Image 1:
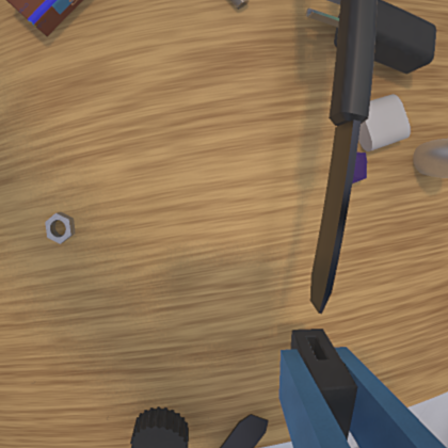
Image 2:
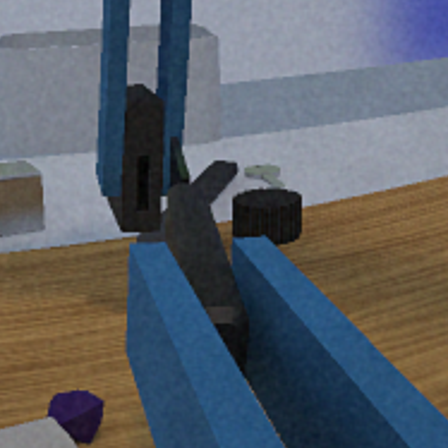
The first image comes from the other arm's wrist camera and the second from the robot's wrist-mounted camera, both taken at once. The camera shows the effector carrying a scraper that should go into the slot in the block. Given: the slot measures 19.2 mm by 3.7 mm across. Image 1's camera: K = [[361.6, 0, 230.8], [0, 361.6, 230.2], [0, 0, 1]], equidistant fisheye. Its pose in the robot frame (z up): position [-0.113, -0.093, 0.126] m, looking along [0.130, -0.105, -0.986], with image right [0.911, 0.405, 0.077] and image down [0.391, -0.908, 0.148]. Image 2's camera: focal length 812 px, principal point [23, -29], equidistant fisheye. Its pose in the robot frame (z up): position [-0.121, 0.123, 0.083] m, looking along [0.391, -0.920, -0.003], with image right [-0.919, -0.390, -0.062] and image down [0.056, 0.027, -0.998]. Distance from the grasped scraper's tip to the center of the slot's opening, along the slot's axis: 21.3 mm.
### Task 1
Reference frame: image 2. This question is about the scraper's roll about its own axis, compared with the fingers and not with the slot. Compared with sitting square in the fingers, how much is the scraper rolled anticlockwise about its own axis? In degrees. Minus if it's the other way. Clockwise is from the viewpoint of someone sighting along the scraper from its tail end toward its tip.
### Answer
0.0
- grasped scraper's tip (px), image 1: [315, 307]
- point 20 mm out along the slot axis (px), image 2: [153, 200]
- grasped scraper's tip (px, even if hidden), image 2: [172, 160]
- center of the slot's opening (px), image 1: [316, 346]
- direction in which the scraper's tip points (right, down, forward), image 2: [0.13, 0.00, 0.99]
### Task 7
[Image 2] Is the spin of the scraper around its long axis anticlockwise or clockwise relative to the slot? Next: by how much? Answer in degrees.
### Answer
anticlockwise, 0.3 degrees
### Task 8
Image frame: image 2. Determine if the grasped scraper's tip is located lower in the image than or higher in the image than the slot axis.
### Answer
higher
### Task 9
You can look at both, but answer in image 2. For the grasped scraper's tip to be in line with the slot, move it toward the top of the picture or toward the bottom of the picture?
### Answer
down
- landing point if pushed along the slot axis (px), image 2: [159, 145]
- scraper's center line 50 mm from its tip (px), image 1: [344, 148]
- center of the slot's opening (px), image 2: [143, 184]
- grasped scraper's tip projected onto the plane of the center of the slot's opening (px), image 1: [310, 365]
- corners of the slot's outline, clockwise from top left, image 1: [306, 336], [315, 335], [328, 358], [317, 359]
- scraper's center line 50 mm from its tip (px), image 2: [182, 205]
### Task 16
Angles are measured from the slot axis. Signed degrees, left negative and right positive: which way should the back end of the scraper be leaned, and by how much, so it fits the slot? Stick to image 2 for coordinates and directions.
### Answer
+8.1°
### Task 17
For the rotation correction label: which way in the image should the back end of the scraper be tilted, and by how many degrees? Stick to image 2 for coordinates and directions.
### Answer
Right, 8.1°
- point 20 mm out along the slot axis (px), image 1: [321, 296]
